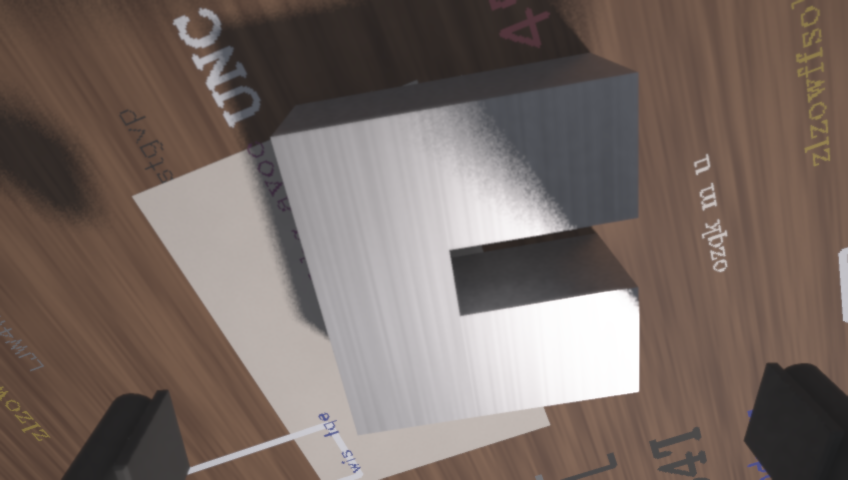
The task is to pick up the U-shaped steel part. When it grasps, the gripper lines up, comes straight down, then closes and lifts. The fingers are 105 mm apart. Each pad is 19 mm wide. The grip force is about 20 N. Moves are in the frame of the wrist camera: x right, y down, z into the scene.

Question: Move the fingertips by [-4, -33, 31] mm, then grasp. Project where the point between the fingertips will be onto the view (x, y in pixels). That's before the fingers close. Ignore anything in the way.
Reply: [444, 237]

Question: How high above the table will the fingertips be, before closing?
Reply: 7 mm

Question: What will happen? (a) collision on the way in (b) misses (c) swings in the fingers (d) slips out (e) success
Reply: e

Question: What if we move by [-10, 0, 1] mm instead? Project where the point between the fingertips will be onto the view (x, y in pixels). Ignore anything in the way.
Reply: [415, 414]

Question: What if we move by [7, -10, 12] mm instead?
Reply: [502, 345]
